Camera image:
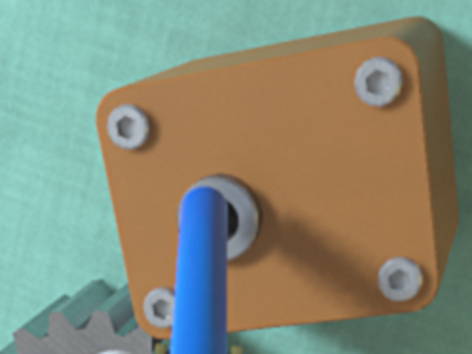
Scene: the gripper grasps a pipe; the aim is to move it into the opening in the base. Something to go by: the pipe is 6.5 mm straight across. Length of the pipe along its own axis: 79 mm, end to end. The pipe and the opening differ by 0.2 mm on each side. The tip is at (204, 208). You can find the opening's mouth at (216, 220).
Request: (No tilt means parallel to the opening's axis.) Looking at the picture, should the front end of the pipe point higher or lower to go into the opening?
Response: lower
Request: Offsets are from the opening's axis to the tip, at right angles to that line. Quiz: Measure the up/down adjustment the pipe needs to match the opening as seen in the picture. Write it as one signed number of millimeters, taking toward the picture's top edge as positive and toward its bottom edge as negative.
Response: -3.3 mm
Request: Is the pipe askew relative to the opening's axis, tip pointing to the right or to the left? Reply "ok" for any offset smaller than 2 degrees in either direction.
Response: Left
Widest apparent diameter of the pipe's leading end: 46 px
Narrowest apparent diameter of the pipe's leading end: 43 px
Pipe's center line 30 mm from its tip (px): (200, 308)
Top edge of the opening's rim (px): (216, 197)
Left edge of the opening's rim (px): (193, 219)
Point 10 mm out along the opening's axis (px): (198, 236)
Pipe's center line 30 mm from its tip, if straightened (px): (141, 260)
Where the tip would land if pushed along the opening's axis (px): (216, 198)
